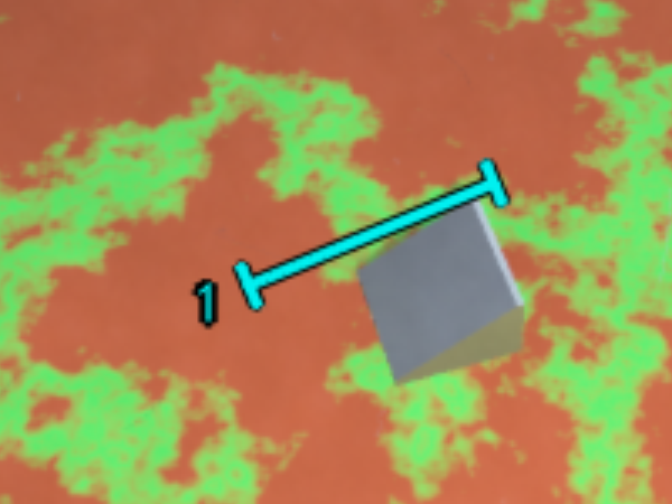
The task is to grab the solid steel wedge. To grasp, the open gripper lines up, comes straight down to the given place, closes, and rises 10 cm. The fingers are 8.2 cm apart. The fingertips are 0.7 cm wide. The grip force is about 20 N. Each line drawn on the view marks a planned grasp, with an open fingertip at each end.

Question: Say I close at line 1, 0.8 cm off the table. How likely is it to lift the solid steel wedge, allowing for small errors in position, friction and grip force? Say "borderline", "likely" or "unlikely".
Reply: unlikely
